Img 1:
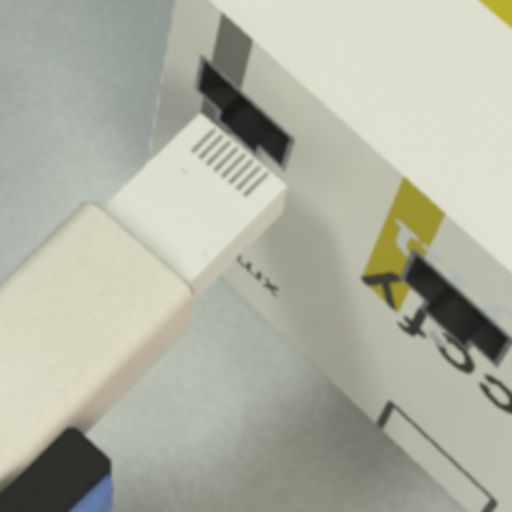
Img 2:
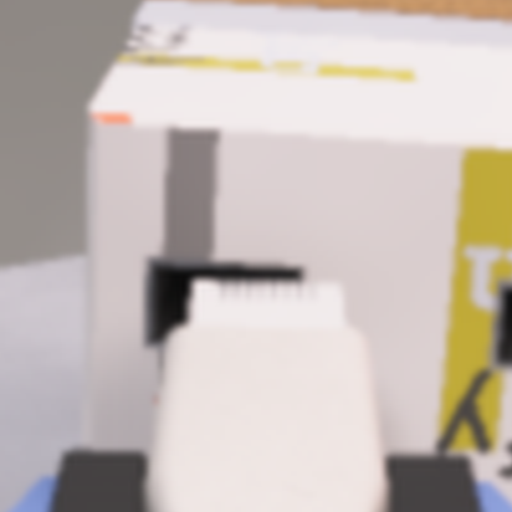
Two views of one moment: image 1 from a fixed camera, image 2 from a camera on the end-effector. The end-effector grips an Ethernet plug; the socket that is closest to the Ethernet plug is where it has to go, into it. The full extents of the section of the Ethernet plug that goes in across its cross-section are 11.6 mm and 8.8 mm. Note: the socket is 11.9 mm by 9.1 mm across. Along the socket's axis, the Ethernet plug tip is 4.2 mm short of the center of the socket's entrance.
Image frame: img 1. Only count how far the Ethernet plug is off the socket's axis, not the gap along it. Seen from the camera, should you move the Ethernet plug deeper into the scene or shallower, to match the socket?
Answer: Deeper
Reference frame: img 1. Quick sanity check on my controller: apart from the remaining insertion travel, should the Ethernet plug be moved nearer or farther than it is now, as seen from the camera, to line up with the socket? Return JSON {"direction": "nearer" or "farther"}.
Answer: {"direction": "farther"}
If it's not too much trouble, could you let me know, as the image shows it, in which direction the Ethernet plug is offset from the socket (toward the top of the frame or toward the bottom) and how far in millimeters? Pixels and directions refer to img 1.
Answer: Toward the bottom of the frame, 3.6 mm
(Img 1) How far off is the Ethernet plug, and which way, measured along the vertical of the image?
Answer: 3.6 mm toward the bottom
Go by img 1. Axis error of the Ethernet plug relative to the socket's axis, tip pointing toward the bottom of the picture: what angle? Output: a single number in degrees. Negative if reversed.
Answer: -3
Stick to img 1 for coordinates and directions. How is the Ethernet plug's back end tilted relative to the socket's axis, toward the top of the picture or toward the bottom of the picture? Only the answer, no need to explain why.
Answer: down
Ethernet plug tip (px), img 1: (243, 161)
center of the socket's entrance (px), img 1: (243, 113)
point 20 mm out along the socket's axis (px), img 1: (103, 236)
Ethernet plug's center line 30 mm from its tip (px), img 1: (36, 364)
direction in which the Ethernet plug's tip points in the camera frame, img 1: [0.71, -0.65, 0.28]
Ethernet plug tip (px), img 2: (267, 320)
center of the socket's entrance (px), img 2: (222, 307)
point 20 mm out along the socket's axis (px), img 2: (205, 398)
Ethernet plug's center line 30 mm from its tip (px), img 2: (266, 488)
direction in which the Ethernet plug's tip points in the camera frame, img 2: [-0.02, -0.41, 0.91]
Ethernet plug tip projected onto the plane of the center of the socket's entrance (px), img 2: (269, 303)
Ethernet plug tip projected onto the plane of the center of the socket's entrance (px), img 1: (271, 135)
